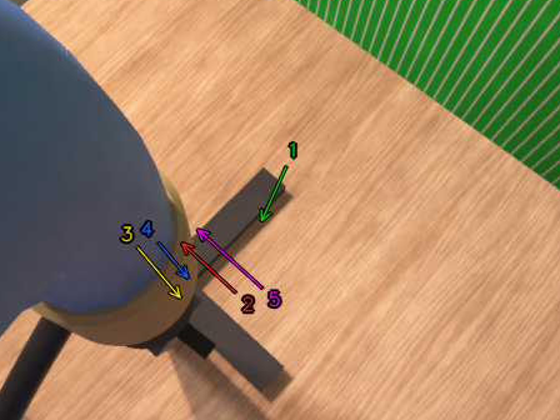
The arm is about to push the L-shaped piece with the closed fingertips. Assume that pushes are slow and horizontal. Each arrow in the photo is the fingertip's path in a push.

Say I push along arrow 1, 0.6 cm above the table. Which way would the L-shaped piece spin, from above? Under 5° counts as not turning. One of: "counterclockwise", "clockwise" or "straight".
straight
